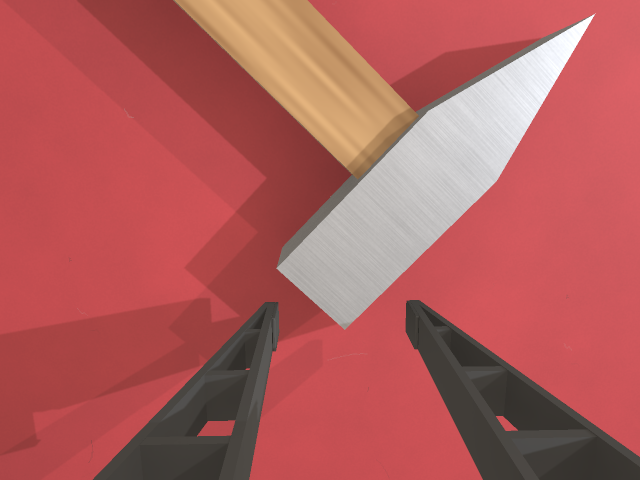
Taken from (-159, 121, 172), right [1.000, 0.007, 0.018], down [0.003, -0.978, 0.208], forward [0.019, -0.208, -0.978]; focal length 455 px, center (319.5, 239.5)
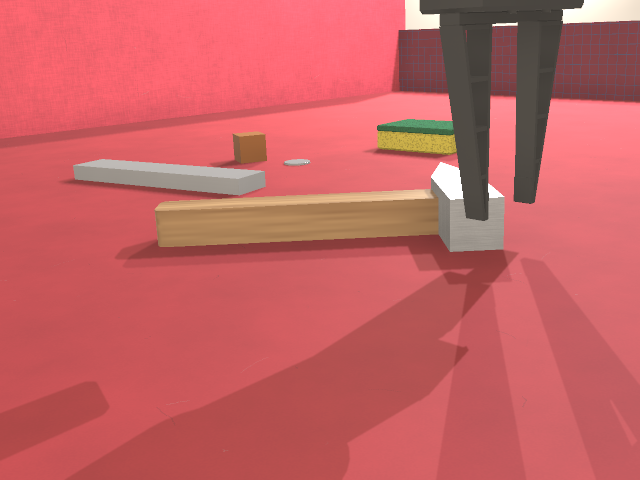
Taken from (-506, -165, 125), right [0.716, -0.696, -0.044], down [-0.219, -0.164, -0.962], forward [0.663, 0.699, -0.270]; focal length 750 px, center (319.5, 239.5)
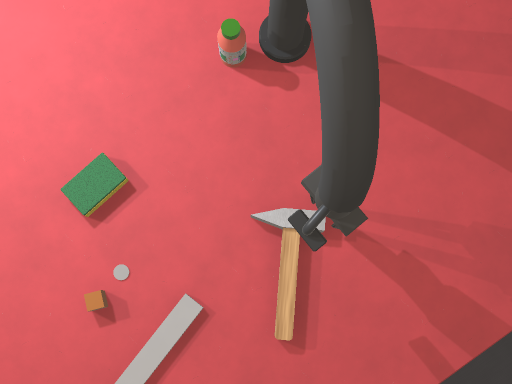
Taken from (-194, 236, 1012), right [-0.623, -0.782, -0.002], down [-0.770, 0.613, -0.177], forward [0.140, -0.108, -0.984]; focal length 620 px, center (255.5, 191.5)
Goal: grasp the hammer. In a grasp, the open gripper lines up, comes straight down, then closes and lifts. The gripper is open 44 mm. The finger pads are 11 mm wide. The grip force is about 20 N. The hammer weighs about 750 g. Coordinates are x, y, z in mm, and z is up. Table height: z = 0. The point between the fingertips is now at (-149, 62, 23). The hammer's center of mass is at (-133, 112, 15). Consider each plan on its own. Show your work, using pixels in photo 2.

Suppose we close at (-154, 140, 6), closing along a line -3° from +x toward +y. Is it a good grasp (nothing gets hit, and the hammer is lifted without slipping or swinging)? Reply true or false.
Open fingertips: (365, 228) and (414, 215)
Their height above the table: 6 mm
Way in: a finger hits the hammer at (365, 202).
Answer: false

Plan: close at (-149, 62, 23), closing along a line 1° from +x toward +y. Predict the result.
Open fingertips: (479, 217) and (522, 202)
Their height above the table: 23 mm
Way in: clear.
The fingers overlap it by 8 mm from their tips.
They meet a corner or a slope.
That's too steep for friction to hold.
Answer: It slips out as the fingers close.
